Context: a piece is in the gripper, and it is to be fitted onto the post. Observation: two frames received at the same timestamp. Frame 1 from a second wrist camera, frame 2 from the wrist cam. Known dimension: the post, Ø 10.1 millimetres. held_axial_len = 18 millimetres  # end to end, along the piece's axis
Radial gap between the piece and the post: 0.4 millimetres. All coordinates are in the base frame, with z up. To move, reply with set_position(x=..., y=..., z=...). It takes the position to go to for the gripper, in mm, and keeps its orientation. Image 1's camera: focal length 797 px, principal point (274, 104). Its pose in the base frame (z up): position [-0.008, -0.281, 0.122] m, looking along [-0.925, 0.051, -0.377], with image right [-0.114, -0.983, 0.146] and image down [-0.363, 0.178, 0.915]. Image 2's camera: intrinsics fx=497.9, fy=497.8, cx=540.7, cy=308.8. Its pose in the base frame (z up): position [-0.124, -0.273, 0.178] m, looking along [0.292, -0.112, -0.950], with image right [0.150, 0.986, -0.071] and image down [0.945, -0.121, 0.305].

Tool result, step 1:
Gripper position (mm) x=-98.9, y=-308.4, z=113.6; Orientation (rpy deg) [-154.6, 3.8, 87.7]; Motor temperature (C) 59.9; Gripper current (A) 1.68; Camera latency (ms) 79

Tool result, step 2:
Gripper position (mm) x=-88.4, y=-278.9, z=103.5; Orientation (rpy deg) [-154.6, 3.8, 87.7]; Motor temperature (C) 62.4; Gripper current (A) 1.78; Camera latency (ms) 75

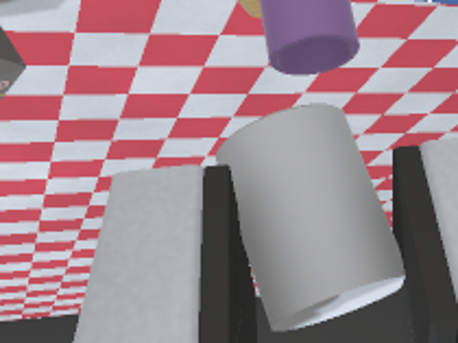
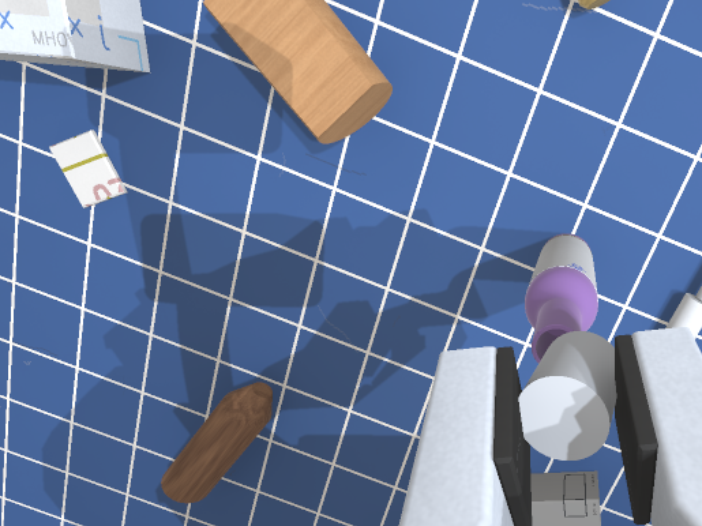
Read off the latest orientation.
[-154.6, 3.8, 87.7]
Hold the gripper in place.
set_position(x=-88.4, y=-278.9, z=103.5)
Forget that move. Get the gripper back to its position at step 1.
set_position(x=-98.9, y=-308.4, z=113.6)
